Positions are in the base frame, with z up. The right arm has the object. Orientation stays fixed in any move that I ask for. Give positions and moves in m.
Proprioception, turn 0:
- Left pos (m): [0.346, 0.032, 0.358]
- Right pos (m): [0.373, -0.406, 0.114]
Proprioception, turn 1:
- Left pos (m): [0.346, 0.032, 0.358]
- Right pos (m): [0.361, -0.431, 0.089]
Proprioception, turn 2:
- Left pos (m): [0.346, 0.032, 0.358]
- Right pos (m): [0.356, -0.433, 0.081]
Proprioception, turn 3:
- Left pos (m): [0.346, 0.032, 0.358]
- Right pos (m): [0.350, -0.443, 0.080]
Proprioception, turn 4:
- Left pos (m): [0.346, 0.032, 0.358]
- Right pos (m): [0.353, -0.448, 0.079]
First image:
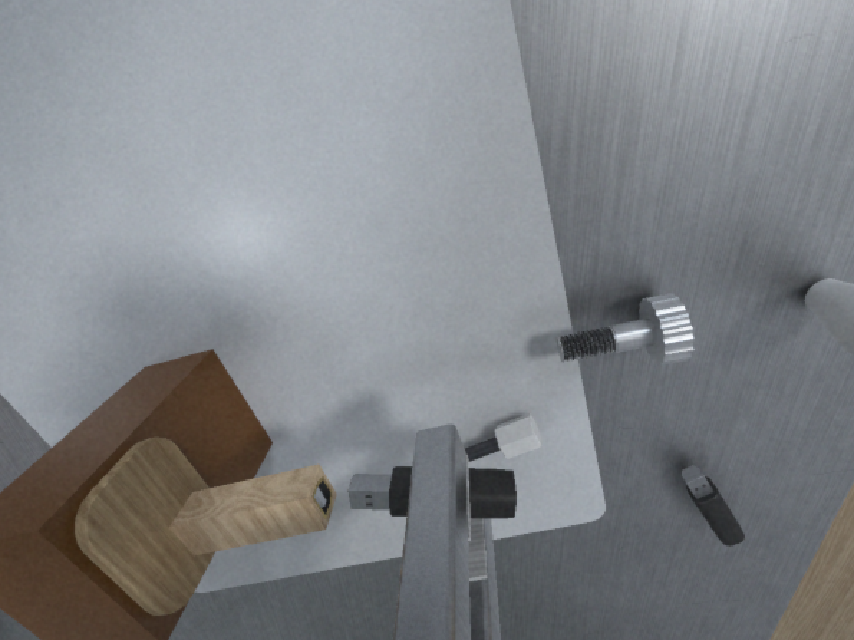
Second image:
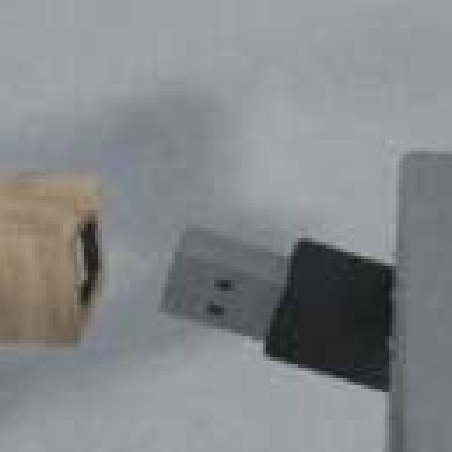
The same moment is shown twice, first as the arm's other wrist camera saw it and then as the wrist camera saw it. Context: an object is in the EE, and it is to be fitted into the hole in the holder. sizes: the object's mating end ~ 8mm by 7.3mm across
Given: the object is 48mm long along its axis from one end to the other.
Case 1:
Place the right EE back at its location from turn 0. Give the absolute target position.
[0.373, -0.406, 0.114]
